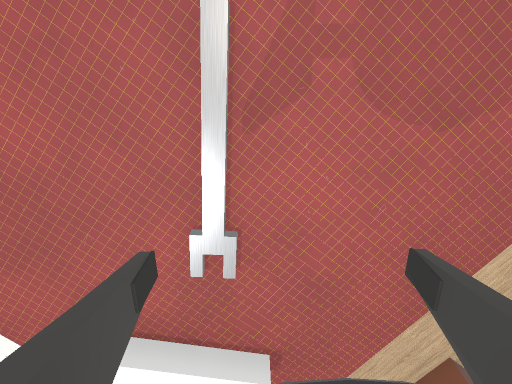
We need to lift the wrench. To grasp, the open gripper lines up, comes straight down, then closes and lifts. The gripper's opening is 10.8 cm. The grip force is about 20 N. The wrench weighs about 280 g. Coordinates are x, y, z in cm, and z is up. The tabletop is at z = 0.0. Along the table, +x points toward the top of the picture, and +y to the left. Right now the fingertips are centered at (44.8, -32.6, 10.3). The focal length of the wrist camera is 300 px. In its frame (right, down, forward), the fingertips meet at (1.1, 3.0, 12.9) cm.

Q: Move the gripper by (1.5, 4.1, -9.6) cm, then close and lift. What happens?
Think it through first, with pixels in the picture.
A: Open fingertips: (138, 169) and (289, 168)
Their height above the table: 0.7 cm
Way in: clear.
The fingers overlap it by 0.3 cm from their tips.
Width at the pads: 1.6 cm
Once gripped, the pads press on it head-on.
Weight: about 280 g
Center of mass: (214, 169), 0.0 cm horizontally from the middle of where it's gripped
The pads can hold that.
Answer: It's held firmly, and lifts cleanly.
